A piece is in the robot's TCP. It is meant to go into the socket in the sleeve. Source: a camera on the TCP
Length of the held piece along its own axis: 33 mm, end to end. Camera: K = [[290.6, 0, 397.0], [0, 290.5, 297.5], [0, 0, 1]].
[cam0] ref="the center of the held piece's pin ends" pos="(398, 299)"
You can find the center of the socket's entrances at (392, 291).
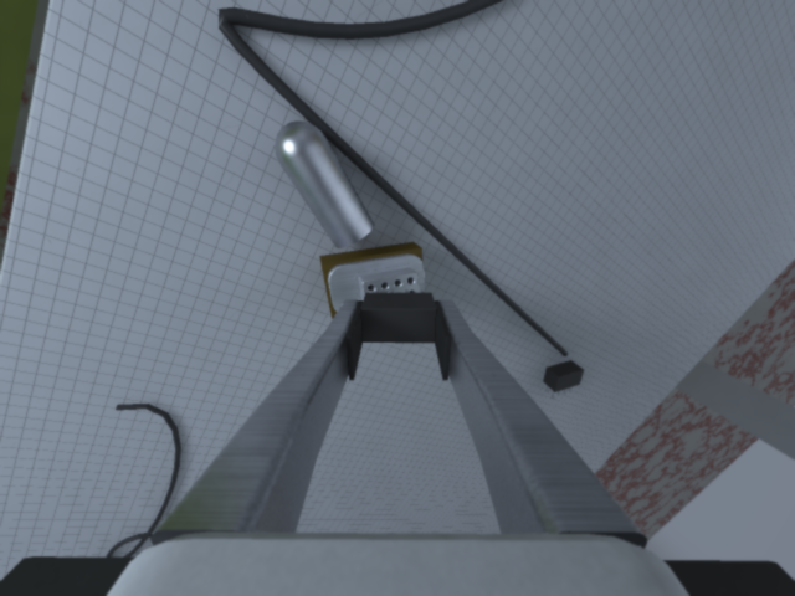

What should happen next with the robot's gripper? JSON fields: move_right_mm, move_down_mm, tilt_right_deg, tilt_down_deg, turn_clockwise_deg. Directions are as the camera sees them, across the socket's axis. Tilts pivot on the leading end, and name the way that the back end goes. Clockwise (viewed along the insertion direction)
{"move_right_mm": -0.4, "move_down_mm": -1.3, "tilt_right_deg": 17, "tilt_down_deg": -3, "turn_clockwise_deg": -6}
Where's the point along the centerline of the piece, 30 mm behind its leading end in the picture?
(398, 323)
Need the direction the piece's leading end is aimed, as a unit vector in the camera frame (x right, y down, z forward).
[0.00, -0.36, 0.93]
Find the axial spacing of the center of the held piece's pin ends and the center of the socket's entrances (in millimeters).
11.6 mm
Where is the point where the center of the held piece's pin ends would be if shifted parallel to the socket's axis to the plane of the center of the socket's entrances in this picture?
(392, 293)
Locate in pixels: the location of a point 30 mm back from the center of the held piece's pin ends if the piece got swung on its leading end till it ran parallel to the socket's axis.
(417, 319)
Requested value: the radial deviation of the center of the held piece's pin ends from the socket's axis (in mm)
1.3 mm
